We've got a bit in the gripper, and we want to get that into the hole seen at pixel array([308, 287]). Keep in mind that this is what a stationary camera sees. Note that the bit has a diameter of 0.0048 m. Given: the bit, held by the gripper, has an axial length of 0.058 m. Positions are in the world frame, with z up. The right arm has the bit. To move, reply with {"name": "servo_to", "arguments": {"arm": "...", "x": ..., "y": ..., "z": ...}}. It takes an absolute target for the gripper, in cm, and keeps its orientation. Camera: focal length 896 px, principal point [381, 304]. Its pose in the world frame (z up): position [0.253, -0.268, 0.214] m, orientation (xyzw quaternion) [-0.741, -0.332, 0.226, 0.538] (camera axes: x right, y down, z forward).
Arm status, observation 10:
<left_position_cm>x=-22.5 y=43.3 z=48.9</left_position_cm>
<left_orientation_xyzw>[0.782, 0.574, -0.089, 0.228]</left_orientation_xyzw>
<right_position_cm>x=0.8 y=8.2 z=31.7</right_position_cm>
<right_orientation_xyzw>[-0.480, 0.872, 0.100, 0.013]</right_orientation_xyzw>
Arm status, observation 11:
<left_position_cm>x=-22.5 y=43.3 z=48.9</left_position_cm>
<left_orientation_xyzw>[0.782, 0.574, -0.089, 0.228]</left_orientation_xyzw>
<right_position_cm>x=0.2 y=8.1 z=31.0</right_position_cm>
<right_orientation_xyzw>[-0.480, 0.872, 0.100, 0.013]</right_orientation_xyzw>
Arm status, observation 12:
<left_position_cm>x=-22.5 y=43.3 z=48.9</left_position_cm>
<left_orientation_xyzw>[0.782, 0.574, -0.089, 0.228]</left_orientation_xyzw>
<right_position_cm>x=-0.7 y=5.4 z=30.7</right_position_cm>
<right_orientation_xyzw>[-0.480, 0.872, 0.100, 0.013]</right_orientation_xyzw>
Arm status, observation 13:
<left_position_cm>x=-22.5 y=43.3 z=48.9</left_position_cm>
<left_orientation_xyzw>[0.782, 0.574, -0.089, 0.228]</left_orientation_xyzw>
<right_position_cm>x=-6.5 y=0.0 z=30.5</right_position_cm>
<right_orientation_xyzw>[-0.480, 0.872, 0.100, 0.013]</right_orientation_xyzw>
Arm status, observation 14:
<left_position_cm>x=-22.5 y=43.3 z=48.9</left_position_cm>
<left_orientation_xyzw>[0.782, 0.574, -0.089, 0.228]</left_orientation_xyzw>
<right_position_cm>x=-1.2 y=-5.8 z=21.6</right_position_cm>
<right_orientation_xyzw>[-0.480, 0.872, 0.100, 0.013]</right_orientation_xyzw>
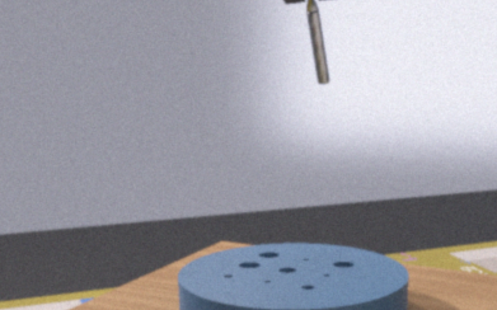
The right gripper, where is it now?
x=-1.2 y=-5.8 z=21.6
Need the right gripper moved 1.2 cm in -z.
{"name": "servo_to", "arguments": {"arm": "right", "x": -1.2, "y": -5.8, "z": 20.4}}
